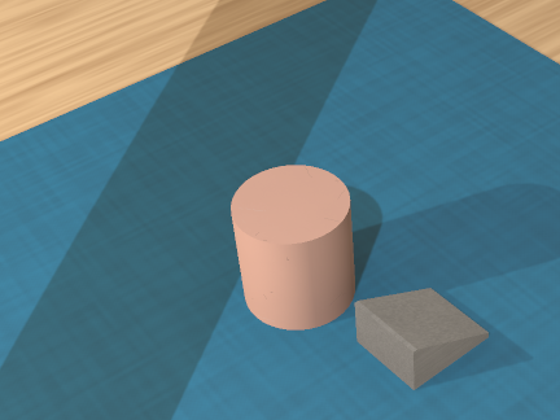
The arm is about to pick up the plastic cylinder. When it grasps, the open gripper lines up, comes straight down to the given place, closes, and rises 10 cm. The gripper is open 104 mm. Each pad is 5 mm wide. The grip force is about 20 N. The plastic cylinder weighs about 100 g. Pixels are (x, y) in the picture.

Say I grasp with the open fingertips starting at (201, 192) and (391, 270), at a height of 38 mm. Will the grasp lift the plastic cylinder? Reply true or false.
true
